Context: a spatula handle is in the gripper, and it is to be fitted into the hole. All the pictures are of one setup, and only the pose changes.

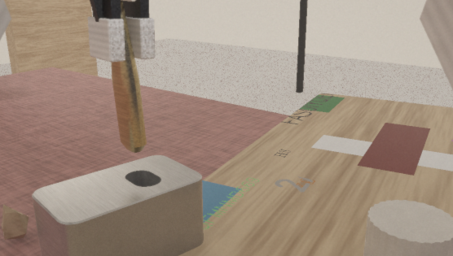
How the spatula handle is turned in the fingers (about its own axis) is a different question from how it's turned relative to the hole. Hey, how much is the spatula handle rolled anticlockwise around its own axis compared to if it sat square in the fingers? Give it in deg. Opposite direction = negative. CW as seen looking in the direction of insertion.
3
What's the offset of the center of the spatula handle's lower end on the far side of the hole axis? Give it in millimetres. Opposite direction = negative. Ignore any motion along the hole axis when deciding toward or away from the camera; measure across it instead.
5.7
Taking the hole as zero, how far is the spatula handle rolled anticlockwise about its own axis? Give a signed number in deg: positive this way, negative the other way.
2
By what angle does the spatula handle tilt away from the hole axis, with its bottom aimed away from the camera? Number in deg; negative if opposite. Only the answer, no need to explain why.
2
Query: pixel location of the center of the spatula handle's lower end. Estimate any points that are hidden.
[134, 149]
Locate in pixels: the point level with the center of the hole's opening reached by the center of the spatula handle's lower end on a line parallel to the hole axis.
[136, 174]
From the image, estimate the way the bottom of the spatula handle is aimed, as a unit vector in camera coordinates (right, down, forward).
[0.04, 0.93, 0.37]

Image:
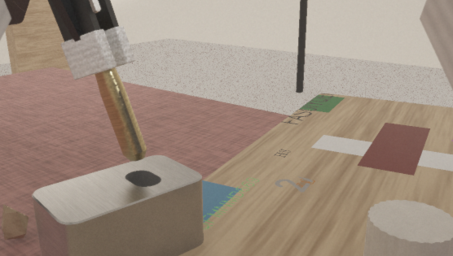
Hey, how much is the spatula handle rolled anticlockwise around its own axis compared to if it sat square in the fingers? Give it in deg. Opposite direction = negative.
-28
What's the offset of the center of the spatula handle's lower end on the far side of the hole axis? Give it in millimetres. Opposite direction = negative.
6.0
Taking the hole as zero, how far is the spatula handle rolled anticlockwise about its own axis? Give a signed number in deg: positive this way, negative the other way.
2
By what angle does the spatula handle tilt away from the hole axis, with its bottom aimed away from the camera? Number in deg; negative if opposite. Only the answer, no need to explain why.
-10
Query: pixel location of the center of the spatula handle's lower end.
[137, 159]
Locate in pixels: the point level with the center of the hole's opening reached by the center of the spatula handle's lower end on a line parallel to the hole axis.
[138, 173]
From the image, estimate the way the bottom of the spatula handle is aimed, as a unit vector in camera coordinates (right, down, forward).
[0.30, 0.93, 0.20]

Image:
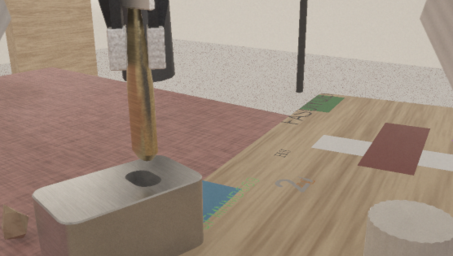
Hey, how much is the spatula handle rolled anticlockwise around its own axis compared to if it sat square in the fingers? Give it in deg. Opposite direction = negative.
32
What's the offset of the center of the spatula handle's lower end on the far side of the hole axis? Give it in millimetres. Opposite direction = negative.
3.1
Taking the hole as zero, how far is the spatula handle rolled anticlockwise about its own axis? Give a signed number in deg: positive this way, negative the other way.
0
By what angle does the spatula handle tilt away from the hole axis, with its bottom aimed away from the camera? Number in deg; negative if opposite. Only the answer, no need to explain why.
0
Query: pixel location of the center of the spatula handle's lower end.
[145, 157]
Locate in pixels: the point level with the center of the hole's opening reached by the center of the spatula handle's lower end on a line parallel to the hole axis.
[146, 175]
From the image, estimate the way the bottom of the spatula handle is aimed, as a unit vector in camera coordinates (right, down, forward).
[0.01, 0.94, 0.33]
